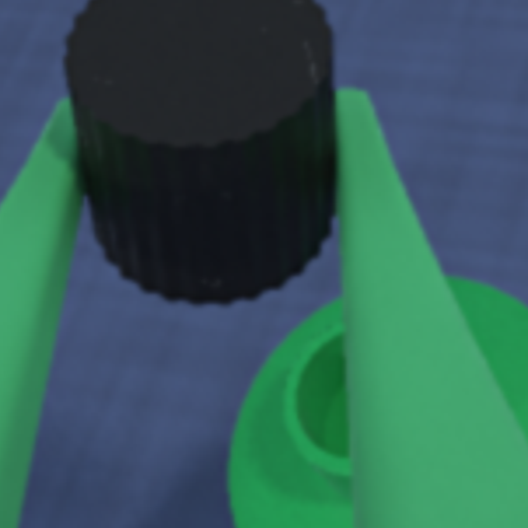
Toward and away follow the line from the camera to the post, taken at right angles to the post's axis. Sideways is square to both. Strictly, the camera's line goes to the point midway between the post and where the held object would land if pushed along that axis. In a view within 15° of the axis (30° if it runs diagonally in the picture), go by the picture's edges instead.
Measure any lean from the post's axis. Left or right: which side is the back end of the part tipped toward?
Right
